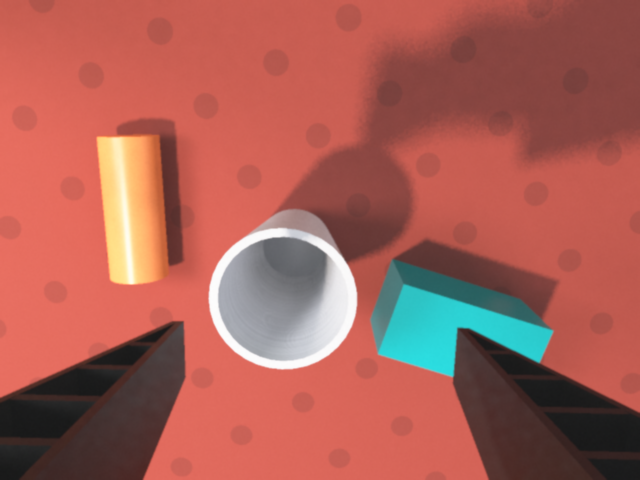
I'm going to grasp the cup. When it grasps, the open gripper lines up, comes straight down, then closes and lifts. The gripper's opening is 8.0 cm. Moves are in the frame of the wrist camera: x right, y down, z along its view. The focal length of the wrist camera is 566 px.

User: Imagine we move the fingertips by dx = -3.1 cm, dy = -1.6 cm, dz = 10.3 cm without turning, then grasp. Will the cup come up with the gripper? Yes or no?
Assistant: No

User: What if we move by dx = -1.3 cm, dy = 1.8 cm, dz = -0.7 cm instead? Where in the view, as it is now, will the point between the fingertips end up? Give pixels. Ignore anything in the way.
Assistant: [275, 420]

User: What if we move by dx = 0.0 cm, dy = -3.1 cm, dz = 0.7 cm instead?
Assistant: [319, 247]

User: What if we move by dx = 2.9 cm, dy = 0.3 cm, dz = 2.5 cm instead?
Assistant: [404, 346]

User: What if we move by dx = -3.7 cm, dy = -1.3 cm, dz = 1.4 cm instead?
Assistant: [203, 304]

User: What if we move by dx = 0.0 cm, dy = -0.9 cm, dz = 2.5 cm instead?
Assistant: [319, 311]

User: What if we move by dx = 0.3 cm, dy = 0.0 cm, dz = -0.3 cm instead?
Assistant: [331, 354]

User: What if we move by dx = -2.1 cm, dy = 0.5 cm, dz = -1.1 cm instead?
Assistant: [242, 377]

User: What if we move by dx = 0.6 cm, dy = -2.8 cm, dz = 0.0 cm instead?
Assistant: [340, 257]
